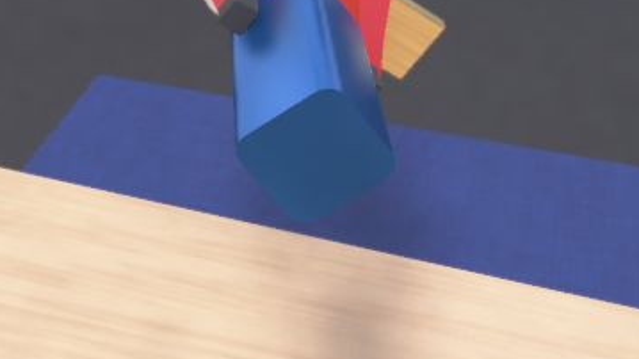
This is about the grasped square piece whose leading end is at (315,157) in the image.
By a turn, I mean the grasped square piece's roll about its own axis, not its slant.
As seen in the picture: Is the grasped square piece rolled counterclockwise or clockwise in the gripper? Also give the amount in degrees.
20° clockwise

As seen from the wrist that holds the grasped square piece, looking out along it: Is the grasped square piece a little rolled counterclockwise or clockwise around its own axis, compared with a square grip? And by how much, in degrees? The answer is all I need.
20° counterclockwise

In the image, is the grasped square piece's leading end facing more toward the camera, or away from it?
toward

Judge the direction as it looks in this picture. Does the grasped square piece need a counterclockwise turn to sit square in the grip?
yes

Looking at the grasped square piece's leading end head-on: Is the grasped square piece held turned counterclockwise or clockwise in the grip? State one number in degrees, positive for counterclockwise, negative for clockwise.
-20
